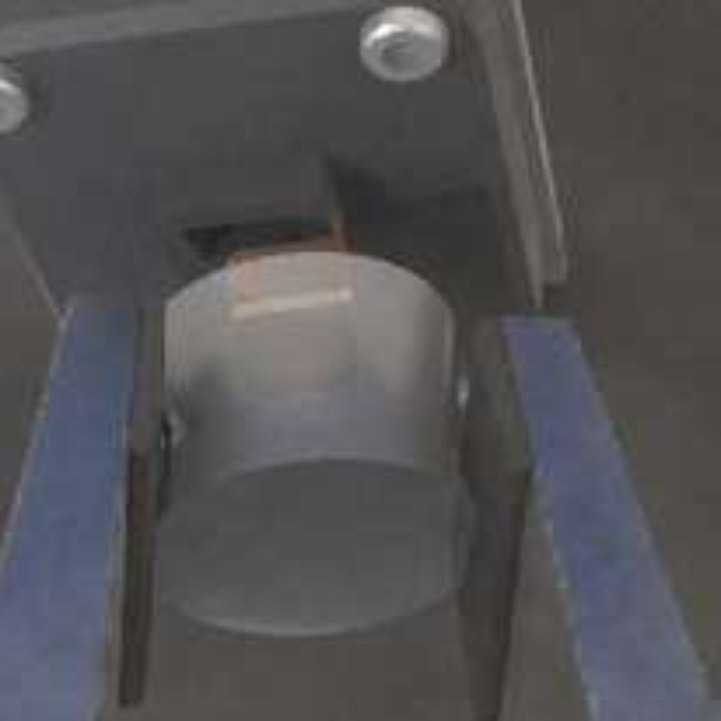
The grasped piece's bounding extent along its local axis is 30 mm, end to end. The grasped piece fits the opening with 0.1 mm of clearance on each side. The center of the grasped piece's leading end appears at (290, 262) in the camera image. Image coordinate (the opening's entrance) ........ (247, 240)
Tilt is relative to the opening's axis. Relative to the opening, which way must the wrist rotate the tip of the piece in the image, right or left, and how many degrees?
Right, 4 degrees
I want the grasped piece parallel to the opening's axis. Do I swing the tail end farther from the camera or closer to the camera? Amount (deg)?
farther, 9°
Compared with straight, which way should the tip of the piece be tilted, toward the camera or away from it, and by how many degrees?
Toward the camera, 9°
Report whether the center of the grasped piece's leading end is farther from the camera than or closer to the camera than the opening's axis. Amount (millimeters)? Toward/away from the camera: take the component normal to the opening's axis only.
closer, 0.8 mm
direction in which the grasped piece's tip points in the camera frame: [-0.03, -0.71, 0.70]
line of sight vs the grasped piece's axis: 46°
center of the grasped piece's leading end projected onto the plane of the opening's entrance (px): (291, 236)
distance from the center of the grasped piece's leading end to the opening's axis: 3.8 mm
